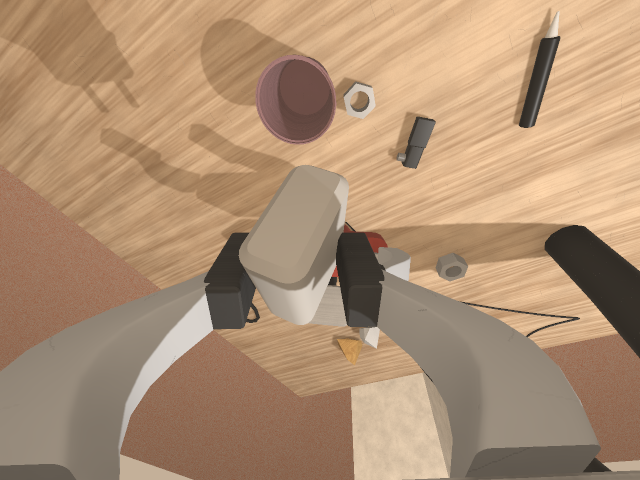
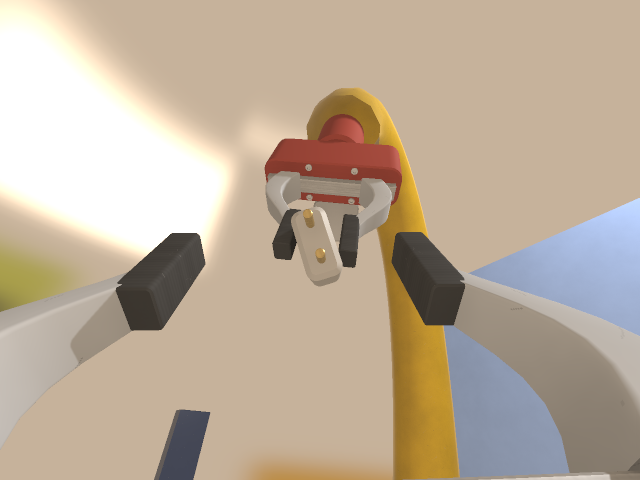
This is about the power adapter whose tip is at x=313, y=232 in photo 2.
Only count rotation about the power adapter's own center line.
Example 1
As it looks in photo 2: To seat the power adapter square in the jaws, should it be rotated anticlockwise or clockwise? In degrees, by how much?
clockwise, 25 degrees

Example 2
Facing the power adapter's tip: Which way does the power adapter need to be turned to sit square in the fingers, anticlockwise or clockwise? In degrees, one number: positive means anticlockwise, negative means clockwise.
-25
